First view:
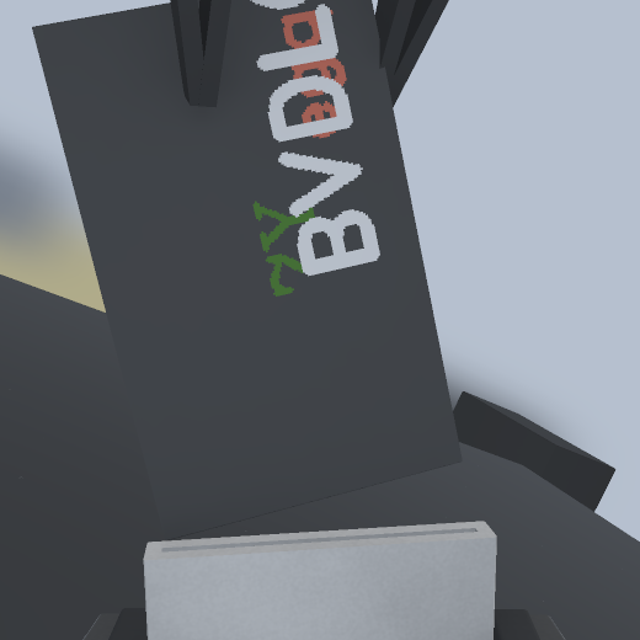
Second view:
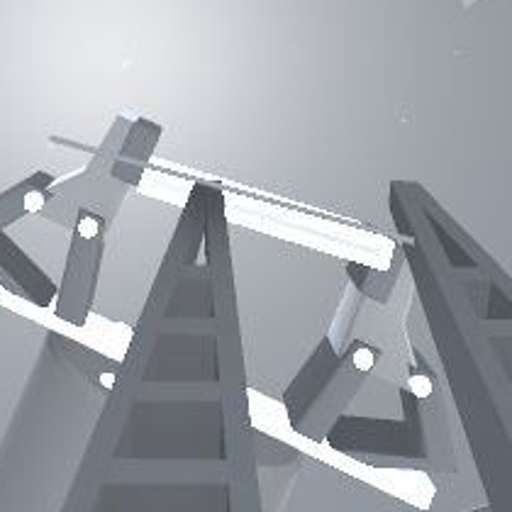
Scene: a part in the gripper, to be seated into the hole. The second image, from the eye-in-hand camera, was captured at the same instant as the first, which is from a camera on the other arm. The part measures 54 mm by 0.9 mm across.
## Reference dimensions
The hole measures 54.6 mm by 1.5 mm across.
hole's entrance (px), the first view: (323, 539)
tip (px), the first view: (317, 499)
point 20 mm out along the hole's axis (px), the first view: (322, 427)
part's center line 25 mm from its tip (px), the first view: (286, 363)
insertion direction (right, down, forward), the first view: [0.01, 0.99, 0.17]
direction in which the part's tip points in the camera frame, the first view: [0.21, 0.97, 0.14]
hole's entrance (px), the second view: (265, 216)
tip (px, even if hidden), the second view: (271, 200)
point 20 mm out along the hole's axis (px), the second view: (274, 227)
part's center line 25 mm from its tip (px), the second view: (261, 197)
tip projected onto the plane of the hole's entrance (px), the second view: (269, 197)
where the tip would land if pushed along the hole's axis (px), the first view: (317, 529)

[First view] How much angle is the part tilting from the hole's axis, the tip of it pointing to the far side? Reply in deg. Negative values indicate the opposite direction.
-2

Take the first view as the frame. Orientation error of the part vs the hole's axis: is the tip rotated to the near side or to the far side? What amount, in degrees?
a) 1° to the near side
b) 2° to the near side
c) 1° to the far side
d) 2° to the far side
b

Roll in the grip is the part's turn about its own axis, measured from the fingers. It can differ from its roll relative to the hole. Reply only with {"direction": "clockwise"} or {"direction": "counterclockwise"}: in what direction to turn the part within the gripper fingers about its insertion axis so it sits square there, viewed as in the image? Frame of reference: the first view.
{"direction": "counterclockwise"}

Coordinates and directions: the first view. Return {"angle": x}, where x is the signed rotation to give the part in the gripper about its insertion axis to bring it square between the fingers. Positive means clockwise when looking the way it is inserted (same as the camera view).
{"angle": -15}

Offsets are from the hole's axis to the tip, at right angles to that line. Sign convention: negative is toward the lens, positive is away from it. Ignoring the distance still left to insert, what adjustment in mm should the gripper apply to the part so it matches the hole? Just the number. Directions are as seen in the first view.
-4.2

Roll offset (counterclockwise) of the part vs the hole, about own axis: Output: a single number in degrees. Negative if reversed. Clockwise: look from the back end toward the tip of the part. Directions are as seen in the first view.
2

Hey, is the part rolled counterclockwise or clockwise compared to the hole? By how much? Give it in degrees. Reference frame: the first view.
2° counterclockwise

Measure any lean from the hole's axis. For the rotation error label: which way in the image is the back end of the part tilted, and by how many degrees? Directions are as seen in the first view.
Left, 12°

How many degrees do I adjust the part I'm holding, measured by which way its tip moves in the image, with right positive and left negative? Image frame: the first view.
-12°

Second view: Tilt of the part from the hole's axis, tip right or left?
right

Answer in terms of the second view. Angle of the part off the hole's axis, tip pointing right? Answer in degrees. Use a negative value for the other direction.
10
